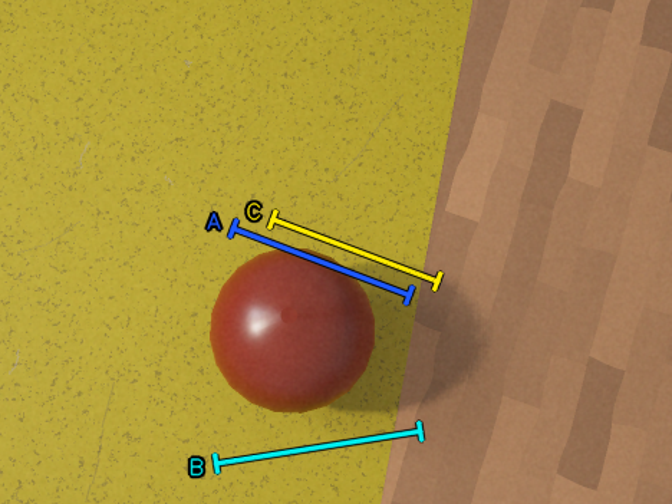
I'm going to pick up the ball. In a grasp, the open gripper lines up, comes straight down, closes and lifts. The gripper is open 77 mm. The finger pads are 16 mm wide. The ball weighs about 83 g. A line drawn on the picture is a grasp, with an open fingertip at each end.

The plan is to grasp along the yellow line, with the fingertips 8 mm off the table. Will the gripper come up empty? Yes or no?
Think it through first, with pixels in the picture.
Open fingertips: (272, 219) and (437, 281)
Way in: clear.
Between the pads: nothing. They close 6 mm to the side of it.
Answer: Yes
